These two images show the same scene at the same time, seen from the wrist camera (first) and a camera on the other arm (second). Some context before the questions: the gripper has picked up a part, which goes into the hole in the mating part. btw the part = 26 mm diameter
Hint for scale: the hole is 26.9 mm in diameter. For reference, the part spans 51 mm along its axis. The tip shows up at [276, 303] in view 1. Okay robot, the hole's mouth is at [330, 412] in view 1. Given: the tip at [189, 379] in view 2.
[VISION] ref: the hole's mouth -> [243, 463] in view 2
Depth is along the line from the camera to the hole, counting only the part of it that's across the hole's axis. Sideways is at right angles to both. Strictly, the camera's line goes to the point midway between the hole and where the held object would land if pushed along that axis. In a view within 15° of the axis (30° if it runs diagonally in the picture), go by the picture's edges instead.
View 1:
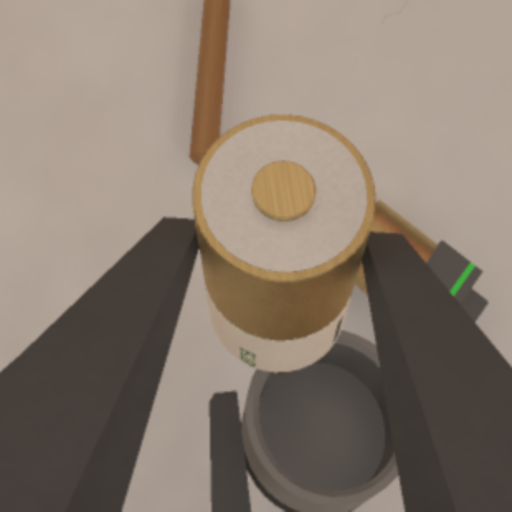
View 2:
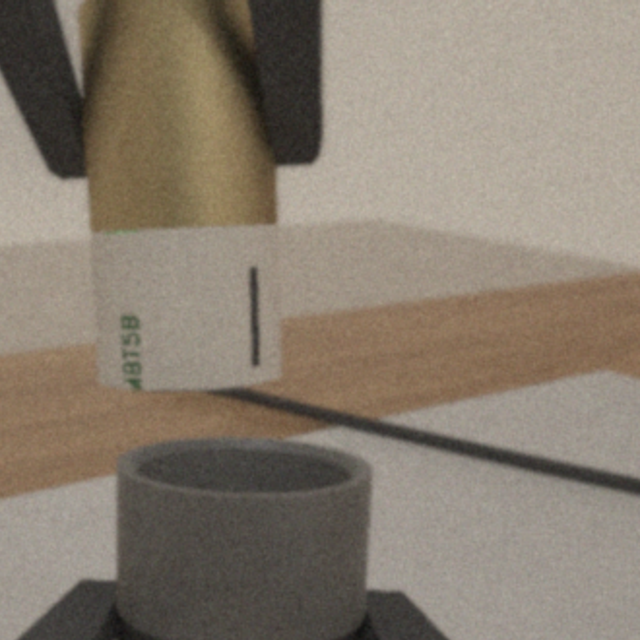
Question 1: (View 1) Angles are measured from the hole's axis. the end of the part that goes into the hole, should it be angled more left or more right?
left
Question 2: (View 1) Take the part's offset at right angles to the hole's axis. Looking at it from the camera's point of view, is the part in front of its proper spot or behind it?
behind
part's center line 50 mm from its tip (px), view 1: [283, 192]
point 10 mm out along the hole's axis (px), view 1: [337, 401]
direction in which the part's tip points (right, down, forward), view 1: [0.04, 0.51, 0.86]
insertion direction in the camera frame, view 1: [-0.01, 0.51, 0.86]
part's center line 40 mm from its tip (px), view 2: [178, 84]
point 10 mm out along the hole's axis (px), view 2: [245, 384]
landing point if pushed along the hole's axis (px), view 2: [188, 430]
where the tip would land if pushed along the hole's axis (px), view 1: [274, 315]
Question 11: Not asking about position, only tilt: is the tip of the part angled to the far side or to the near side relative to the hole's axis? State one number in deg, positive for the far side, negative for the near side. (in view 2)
-1
